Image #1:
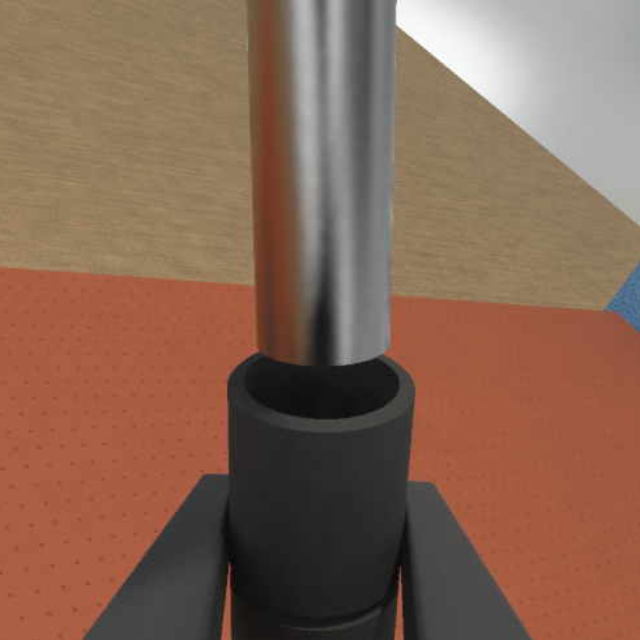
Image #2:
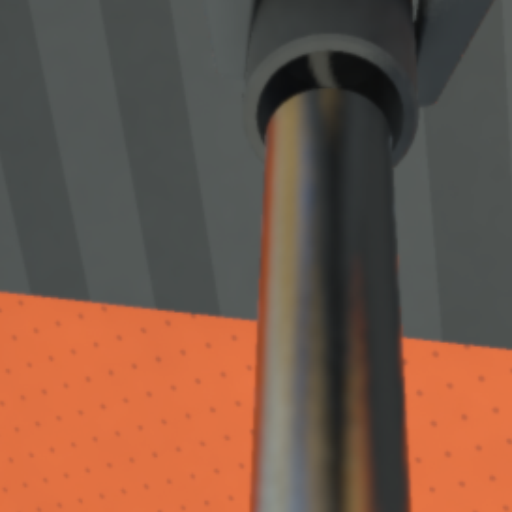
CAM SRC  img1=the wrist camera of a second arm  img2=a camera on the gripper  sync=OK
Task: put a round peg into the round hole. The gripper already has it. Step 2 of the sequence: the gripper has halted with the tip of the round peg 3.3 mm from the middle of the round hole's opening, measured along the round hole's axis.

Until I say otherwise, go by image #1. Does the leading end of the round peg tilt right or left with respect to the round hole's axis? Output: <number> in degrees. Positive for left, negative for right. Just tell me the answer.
-2
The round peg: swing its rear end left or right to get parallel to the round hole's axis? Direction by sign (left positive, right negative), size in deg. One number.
-2
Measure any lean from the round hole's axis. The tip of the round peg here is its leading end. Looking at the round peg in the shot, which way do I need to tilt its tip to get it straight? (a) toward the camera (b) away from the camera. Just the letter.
b
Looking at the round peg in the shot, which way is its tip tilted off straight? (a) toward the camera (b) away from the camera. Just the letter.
a
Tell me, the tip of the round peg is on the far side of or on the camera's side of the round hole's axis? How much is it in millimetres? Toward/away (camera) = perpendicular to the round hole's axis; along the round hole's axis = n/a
Far side, 0.4 mm
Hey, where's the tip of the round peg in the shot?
[323, 342]
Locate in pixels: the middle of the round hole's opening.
[321, 380]
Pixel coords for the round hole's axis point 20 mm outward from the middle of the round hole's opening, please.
[330, 141]
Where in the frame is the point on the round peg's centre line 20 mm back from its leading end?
[321, 90]
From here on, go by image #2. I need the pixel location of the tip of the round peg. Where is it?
[328, 141]
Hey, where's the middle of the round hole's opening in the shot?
[330, 118]
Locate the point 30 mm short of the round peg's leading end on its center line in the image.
[329, 390]
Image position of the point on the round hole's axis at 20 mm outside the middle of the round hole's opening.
[325, 246]
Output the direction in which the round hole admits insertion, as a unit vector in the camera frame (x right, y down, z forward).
[0.03, -0.64, 0.77]
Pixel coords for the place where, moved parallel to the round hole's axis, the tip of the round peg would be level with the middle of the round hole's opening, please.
[329, 122]
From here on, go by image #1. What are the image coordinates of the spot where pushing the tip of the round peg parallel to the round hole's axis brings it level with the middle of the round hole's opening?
[321, 377]
